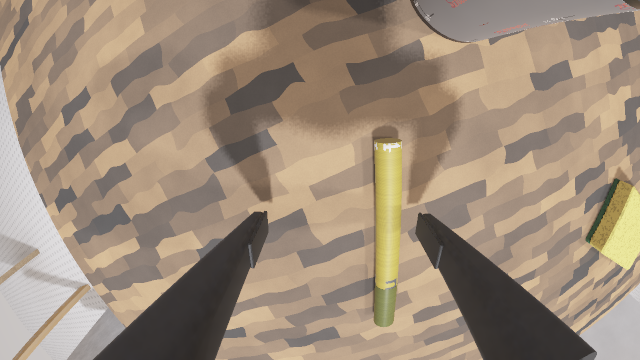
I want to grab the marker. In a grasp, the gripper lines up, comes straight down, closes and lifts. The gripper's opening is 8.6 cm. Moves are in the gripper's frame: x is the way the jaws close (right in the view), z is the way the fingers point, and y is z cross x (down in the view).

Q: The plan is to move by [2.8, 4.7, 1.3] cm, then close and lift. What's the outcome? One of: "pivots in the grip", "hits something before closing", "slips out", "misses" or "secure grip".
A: secure grip

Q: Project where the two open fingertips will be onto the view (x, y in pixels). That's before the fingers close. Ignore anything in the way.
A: [317, 274] and [436, 271]

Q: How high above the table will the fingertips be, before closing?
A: 0.8 cm

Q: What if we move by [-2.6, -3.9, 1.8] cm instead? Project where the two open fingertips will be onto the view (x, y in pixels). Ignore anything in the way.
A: [230, 147] and [374, 148]

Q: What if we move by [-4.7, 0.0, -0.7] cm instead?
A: [190, 222] and [337, 229]

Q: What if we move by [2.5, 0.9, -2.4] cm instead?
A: [309, 259] and [467, 255]
